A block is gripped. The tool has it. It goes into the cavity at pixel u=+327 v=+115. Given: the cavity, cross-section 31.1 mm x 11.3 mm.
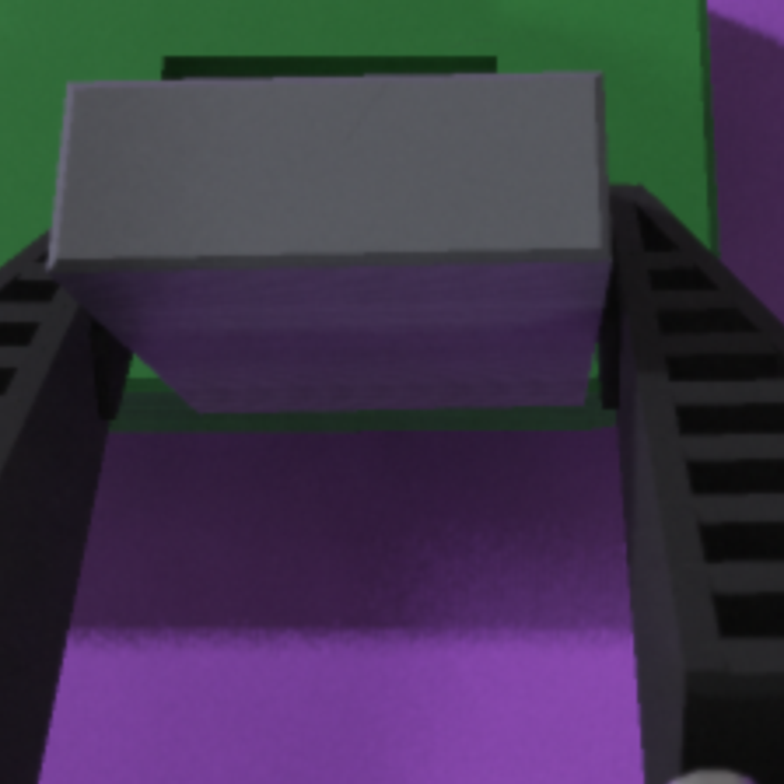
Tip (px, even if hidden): (393, 341)
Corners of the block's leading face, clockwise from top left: (216, 285), (572, 277), (576, 398), (208, 406)
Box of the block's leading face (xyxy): [208, 277, 576, 406]
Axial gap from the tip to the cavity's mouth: 9 mm
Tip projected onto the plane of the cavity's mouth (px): (400, 361)
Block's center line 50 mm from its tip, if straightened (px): (335, 176)
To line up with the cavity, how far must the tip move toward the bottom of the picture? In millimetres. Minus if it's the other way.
-22
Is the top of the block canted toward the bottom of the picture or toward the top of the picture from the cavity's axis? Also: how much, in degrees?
0.0°
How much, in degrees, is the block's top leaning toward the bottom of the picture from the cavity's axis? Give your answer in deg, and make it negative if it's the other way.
0.0
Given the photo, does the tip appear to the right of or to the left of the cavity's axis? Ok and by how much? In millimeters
Right, 8 mm
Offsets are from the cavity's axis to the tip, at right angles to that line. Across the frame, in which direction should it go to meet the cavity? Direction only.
left
